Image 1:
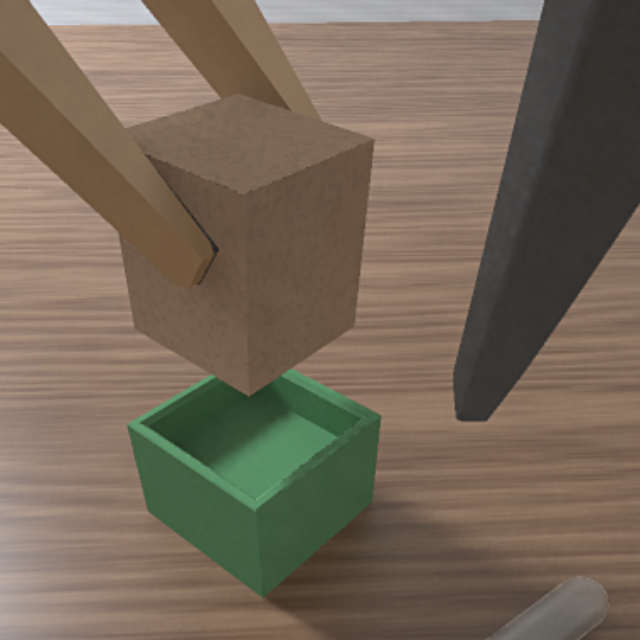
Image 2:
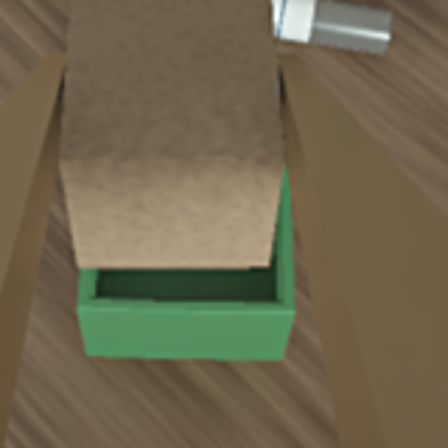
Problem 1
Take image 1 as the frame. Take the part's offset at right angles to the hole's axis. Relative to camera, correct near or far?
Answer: Near
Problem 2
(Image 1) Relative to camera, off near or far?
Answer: Far
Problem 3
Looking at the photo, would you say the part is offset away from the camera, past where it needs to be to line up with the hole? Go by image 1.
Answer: Yes
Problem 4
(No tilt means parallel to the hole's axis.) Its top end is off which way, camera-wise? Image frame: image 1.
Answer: Toward the camera.
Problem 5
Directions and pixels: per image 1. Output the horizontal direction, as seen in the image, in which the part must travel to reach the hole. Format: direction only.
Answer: right
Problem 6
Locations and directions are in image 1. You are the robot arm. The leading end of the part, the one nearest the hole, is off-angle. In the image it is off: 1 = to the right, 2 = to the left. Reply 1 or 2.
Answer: 2
